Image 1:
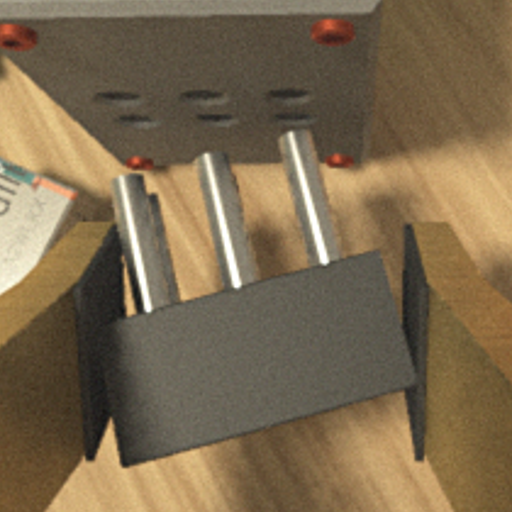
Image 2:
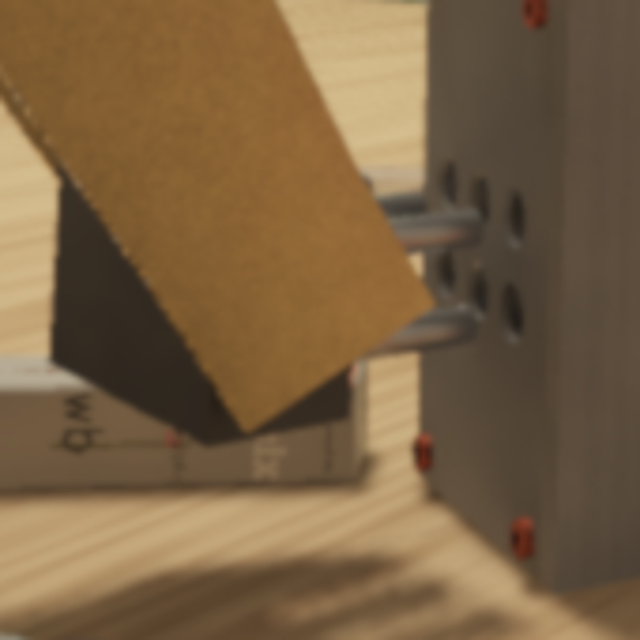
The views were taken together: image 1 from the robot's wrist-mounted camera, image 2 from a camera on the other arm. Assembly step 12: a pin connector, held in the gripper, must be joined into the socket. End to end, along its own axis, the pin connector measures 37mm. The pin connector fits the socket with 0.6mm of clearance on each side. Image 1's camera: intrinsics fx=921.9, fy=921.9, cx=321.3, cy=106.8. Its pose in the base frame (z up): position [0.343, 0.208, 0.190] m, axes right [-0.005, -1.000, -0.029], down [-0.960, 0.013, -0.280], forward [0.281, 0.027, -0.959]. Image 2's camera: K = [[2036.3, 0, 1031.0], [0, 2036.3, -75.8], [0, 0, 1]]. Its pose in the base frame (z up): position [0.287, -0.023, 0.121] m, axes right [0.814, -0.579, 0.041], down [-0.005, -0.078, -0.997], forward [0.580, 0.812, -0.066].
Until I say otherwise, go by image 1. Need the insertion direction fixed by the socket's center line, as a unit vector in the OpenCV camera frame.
[0.00, -0.96, 0.28]
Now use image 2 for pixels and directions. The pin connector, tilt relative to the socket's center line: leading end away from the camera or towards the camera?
away
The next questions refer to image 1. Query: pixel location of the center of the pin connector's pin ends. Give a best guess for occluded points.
(215, 168)
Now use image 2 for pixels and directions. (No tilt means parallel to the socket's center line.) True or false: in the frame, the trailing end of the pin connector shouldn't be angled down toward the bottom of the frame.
True
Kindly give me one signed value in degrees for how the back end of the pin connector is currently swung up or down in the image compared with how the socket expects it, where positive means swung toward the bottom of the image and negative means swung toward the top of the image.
+2°
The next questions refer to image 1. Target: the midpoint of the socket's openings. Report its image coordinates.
(209, 109)
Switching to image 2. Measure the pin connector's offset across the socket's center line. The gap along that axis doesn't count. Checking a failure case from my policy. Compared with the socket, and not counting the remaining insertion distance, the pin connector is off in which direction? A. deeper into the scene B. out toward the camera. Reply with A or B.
B
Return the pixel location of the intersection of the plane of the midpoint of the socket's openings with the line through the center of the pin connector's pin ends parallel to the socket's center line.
(481, 248)
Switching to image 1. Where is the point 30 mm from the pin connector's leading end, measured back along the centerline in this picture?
(265, 375)
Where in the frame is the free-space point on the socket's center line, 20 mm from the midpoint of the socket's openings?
(205, 245)
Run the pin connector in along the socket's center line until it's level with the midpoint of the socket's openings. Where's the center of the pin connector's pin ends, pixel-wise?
(217, 110)
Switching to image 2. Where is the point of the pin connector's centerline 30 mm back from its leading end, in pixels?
(185, 287)
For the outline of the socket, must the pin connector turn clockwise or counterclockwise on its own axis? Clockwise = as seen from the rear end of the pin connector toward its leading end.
counterclockwise
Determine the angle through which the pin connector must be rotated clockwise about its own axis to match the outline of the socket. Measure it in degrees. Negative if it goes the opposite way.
-2
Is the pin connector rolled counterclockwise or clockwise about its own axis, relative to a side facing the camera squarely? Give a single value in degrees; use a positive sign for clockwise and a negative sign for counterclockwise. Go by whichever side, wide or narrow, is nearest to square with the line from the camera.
17
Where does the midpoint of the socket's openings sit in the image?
(478, 245)
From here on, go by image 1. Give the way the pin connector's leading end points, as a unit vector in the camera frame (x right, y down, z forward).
[-0.26, -0.92, 0.31]
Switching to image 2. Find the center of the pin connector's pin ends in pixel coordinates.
(413, 255)
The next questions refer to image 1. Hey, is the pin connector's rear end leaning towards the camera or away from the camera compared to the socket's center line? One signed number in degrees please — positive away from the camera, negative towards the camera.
-4
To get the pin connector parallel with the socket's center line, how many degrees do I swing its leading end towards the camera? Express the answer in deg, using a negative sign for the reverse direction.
4
